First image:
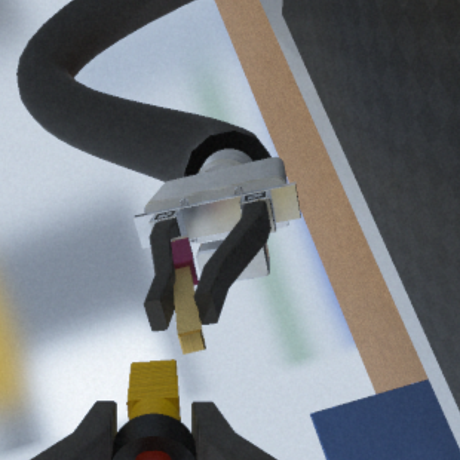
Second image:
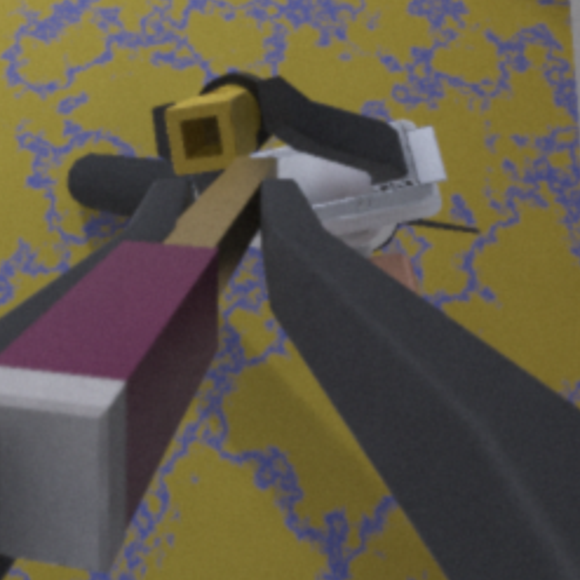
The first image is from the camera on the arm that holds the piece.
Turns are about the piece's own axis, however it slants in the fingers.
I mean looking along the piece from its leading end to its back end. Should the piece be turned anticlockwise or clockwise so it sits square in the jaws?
Anticlockwise
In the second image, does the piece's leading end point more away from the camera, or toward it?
Toward
